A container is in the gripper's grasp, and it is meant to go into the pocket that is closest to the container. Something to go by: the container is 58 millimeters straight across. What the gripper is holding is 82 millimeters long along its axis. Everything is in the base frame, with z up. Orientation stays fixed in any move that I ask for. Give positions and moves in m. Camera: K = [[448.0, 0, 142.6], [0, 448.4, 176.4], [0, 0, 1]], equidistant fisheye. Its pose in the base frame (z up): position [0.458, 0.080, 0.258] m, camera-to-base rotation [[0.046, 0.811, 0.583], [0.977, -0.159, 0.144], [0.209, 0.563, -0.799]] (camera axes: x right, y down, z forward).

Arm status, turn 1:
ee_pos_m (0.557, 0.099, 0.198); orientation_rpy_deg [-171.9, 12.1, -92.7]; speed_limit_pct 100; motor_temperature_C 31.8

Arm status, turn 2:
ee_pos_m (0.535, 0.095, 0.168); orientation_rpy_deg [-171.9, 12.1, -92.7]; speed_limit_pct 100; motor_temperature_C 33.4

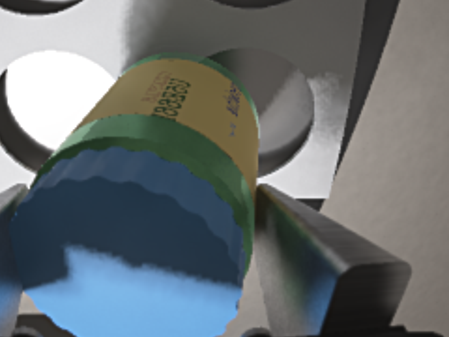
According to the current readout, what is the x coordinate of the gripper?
0.535

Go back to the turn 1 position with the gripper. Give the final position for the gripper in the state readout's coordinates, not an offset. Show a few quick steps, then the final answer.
Now at (0.535, 0.095, 0.168)
Move by (0.022, 0.004, 0.030)
x: 0.535 + 0.022 = 0.557
y: 0.095 + 0.004 = 0.099
z: 0.168 + 0.030 = 0.198
Answer: (0.557, 0.099, 0.198)
